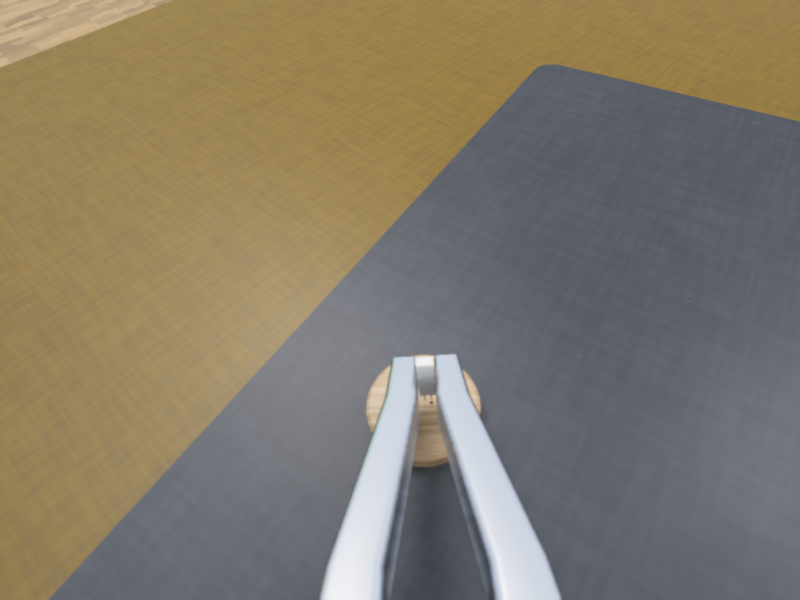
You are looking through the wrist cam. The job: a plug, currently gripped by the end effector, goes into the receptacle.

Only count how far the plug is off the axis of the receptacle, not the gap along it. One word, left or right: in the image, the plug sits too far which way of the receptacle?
left
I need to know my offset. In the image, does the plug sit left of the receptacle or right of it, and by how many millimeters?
Left of it, 2.6 mm
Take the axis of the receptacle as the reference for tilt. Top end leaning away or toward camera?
away
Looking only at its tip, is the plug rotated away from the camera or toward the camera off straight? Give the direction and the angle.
Toward the camera, 2°
